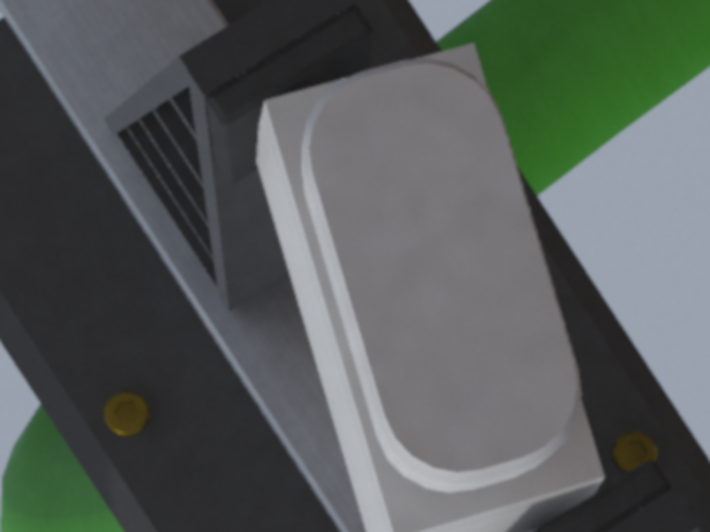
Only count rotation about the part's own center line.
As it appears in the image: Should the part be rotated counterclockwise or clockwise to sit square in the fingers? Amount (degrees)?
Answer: 17° counterclockwise
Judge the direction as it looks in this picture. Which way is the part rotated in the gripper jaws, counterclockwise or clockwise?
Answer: clockwise
